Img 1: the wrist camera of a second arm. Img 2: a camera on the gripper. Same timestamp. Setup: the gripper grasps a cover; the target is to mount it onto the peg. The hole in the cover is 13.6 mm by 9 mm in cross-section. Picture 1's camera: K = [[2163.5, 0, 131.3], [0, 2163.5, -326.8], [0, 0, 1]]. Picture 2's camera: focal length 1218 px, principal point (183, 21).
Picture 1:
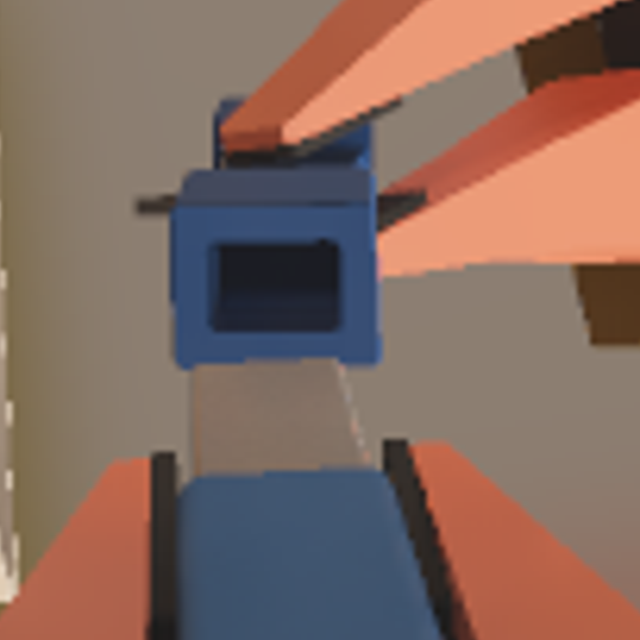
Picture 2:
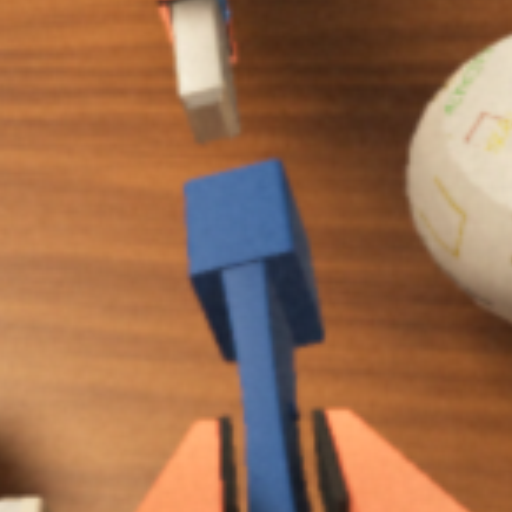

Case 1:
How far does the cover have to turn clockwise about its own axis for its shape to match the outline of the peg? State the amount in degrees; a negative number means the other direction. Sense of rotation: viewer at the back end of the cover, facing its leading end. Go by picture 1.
2
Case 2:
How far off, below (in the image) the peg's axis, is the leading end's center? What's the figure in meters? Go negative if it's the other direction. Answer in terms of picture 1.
-0.0047
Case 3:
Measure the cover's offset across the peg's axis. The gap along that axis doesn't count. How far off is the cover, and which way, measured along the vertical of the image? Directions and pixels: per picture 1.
4.7 mm toward the top
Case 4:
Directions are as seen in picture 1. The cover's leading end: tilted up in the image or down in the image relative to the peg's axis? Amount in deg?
0 degrees
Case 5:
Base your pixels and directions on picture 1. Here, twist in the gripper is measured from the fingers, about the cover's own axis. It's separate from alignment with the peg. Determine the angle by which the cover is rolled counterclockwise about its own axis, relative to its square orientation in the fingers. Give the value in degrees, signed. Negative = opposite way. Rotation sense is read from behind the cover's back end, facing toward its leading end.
12
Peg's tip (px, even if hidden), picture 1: (267, 405)
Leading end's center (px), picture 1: (274, 286)
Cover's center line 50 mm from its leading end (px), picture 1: (290, 195)
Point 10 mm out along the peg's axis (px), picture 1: (262, 375)
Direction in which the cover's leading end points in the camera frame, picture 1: [-0.10, -0.06, -0.99]
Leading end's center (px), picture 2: (247, 214)
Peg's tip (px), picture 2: (211, 122)
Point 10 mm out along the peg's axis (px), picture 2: (215, 161)
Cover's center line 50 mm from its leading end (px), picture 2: (278, 476)
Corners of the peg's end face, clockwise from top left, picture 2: (186, 105), (221, 97), (235, 139), (201, 146)
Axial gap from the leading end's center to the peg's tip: 0.0257 m
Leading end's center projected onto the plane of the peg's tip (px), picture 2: (233, 108)
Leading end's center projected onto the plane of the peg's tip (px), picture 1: (287, 351)
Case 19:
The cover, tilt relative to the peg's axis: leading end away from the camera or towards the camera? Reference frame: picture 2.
Away
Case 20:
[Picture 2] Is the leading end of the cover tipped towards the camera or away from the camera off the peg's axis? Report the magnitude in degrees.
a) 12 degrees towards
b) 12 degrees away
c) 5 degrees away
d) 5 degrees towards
c
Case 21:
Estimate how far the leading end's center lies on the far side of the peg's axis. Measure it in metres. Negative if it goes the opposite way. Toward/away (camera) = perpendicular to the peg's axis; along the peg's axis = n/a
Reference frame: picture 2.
-0.0027
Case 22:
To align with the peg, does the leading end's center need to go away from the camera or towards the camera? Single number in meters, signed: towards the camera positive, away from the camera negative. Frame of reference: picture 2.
-0.0027
